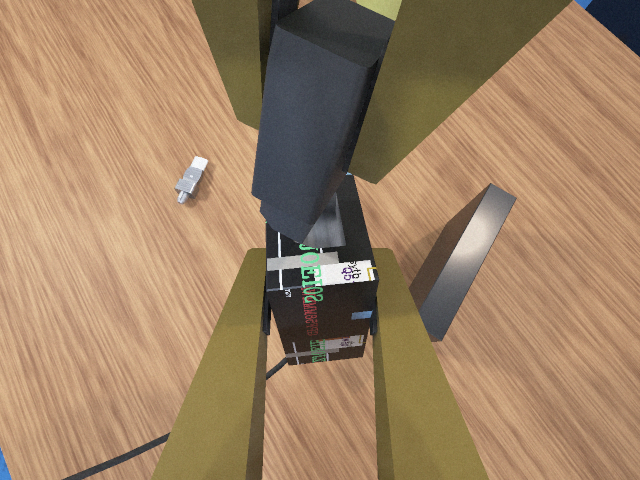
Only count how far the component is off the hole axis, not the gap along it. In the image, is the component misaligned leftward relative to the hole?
Yes
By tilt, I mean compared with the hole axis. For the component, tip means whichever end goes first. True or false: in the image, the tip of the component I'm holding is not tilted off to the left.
False
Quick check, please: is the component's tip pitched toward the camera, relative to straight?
No
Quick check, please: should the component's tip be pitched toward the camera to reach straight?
Yes
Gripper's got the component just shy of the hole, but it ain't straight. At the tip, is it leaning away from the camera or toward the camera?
Away
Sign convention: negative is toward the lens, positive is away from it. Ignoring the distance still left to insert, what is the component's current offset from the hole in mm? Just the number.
-1.8
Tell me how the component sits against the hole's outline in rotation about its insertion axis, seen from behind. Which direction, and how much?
Clockwise, 30 degrees
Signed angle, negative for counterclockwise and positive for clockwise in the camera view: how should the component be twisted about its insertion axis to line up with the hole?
-30°
